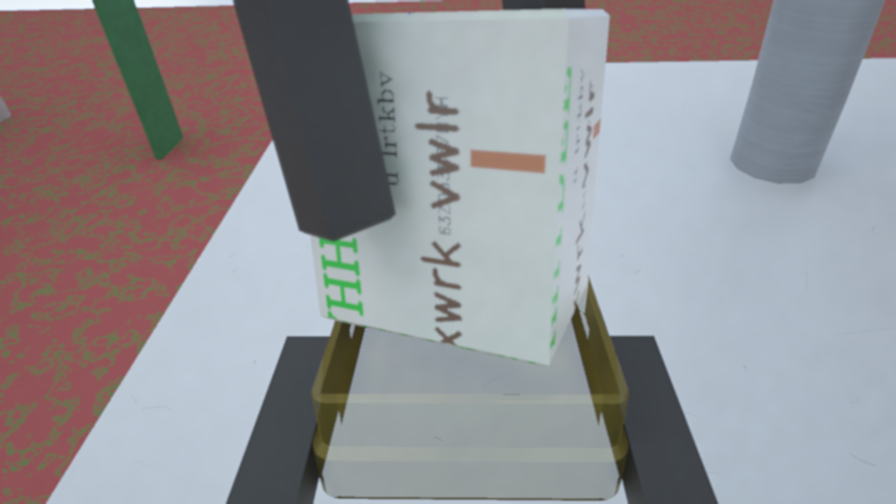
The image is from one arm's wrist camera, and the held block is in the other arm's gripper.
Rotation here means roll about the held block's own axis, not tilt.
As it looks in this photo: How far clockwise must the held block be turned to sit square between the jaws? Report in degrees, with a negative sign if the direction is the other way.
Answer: 25

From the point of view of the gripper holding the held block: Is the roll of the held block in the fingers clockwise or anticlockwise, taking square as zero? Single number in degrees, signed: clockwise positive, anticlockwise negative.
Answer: -25

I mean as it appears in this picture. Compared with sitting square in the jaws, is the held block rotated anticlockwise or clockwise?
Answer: anticlockwise
